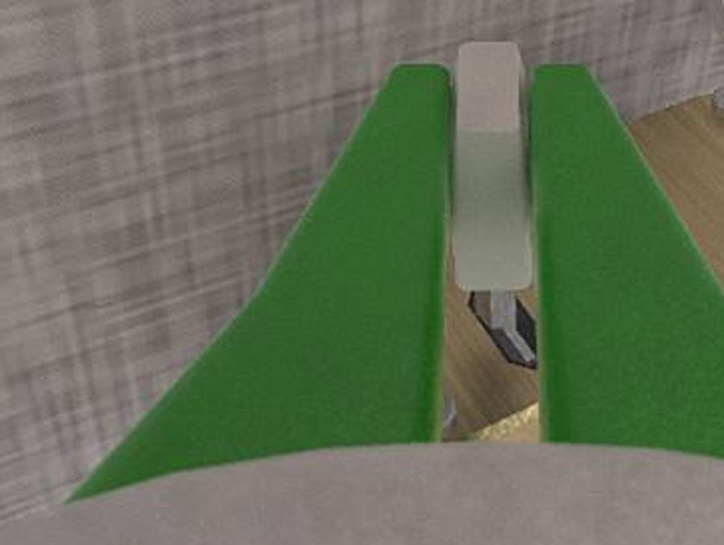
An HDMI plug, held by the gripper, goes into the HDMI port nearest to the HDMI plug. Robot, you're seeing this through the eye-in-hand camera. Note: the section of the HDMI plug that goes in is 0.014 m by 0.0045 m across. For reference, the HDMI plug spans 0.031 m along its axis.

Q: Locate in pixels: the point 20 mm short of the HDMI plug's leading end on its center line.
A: (490, 159)
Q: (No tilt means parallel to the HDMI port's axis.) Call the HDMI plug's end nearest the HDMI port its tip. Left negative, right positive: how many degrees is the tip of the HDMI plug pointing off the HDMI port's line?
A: 2°
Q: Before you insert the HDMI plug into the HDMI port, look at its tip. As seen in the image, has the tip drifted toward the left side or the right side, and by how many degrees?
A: The right side, 2 degrees
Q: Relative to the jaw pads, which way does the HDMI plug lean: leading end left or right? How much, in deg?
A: 2° right
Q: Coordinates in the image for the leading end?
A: (495, 281)
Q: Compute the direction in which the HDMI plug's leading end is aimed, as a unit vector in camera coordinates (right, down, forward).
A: [0.03, 0.75, 0.67]
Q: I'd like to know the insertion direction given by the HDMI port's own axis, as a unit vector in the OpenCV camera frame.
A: [0.00, 0.77, 0.64]
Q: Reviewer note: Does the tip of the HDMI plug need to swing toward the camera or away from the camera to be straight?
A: The tip needs to swing 2° toward the camera.
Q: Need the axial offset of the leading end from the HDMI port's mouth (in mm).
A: 10.4
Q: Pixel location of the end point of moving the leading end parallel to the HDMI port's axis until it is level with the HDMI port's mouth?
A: (495, 338)
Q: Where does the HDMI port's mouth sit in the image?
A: (508, 323)
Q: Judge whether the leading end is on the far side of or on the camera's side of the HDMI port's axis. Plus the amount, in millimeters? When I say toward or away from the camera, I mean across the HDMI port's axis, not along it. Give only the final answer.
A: 2.4 mm to the camera's side
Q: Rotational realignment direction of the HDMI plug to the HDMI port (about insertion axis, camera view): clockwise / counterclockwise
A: counterclockwise
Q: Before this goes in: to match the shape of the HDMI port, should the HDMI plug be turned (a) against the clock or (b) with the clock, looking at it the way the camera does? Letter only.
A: a
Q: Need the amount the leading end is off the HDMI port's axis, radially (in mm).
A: 2.9
